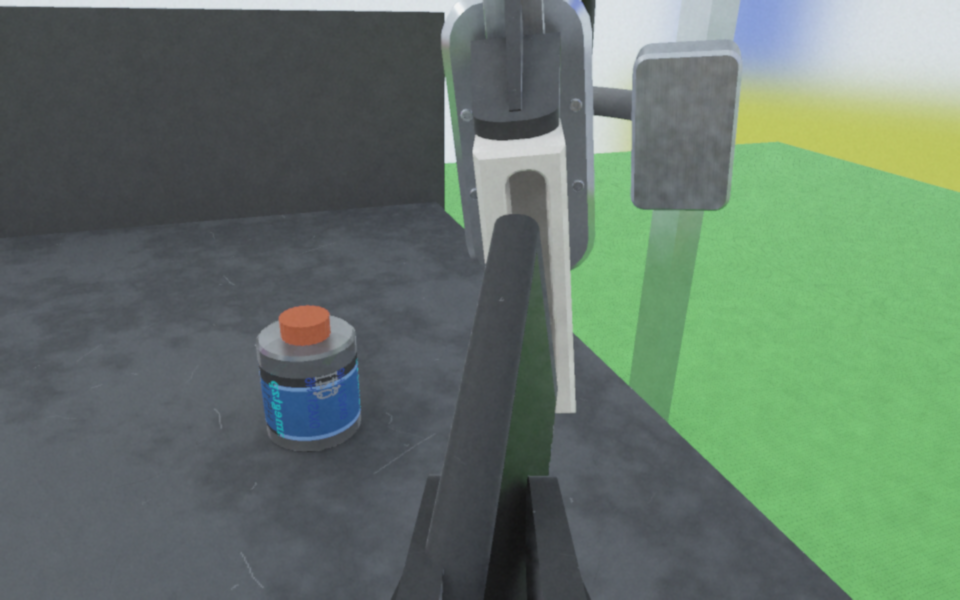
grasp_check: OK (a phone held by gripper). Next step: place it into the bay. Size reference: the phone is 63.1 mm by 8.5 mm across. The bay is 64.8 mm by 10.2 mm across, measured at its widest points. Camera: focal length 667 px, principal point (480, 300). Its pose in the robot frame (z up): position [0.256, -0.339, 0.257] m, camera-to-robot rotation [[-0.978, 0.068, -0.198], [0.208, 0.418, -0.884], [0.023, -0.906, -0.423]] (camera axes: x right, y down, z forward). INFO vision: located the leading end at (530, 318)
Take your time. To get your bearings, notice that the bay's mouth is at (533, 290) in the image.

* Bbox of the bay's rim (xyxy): [505, 171, 557, 388]
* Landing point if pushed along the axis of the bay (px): (528, 260)
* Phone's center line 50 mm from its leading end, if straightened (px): (536, 493)
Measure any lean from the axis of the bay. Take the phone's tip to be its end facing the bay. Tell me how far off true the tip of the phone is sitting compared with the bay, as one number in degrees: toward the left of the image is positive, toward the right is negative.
-8°
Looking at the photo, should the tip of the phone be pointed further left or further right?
It should be pointed further left.
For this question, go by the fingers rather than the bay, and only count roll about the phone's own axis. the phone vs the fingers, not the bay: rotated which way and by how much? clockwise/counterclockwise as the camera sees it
counterclockwise, 8°
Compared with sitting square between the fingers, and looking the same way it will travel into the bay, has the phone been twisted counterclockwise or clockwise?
counterclockwise
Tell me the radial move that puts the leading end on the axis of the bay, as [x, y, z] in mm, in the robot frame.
[-1.9, -0.5, -8.6]
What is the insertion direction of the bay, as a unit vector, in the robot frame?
[-0.25, -0.96, 0.11]
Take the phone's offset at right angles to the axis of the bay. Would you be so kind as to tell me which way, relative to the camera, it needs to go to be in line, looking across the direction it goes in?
Away from the camera
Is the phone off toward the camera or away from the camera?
toward the camera
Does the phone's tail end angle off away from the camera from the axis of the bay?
Yes
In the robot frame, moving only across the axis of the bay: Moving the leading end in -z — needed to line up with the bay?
Yes
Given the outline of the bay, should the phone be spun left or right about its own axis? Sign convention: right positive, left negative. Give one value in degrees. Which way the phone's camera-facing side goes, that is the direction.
+1
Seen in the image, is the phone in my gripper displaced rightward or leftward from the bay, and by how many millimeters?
Leftward, 0.9 mm
